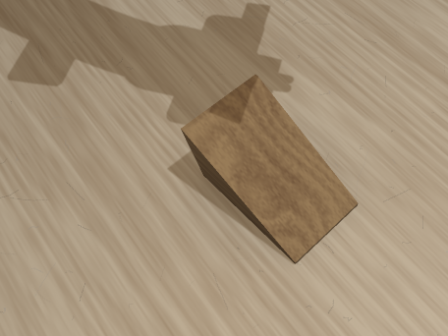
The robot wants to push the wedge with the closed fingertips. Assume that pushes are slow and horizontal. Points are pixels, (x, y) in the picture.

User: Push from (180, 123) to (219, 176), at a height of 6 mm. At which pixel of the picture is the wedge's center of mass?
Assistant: (262, 164)

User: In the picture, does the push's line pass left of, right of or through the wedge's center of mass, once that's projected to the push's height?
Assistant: Left of it

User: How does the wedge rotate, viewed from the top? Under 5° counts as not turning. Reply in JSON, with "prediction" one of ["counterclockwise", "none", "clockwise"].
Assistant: {"prediction": "counterclockwise"}
